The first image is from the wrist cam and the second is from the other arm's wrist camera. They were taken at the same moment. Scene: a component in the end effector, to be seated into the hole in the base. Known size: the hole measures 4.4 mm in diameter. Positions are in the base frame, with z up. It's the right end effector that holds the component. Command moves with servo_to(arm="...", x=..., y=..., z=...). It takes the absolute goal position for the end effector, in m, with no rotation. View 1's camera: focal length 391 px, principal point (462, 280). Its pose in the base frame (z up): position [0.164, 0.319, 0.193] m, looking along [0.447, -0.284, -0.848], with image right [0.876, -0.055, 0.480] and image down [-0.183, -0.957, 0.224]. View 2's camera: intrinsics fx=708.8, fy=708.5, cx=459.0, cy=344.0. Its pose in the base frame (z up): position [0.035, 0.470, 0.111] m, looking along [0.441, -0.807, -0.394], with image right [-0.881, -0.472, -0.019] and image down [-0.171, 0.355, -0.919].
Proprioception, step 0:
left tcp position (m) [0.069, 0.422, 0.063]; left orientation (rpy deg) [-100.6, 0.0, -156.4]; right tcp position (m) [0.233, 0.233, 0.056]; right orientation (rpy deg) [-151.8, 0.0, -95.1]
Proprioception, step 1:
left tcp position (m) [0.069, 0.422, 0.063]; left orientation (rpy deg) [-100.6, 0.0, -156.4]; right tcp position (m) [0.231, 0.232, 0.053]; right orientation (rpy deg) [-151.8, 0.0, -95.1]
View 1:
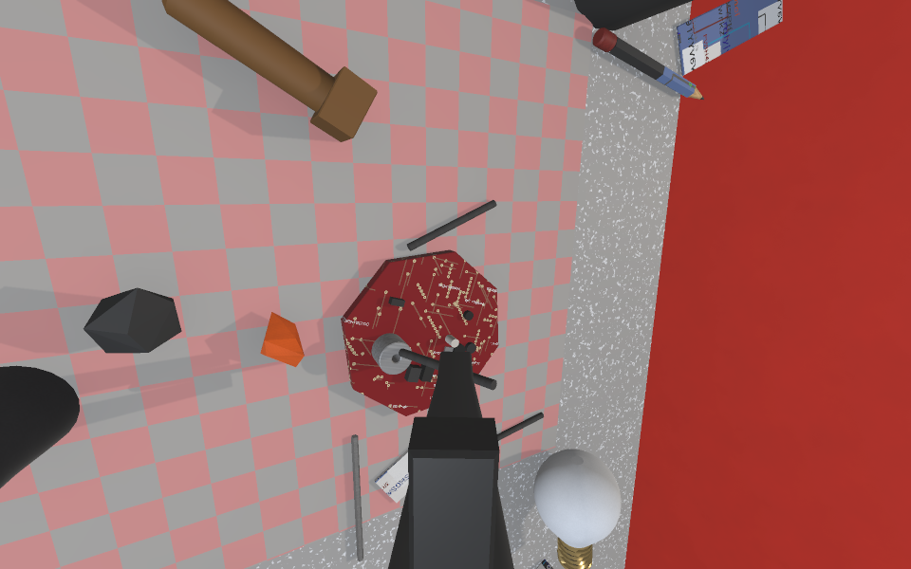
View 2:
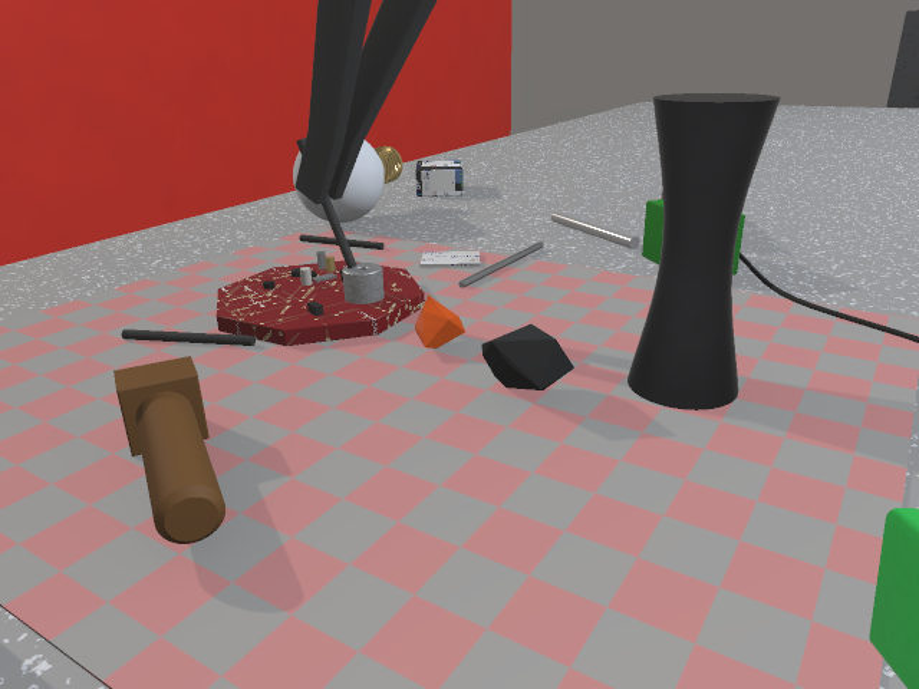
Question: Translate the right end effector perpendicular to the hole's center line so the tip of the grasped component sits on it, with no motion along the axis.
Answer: servo_to(arm="right", x=0.228, y=0.229, z=0.053)
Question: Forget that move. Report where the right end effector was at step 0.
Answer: [0.233, 0.233, 0.056]
